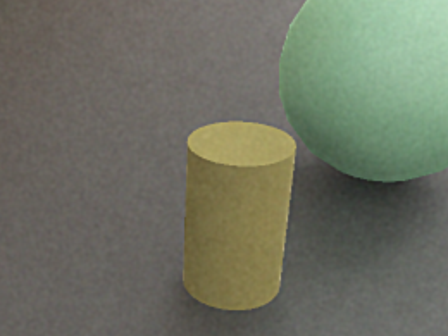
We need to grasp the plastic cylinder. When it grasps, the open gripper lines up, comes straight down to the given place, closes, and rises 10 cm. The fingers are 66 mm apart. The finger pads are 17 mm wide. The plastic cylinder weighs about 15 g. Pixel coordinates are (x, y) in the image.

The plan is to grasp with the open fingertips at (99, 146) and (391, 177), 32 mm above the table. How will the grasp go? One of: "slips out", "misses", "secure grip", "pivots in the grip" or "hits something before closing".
secure grip
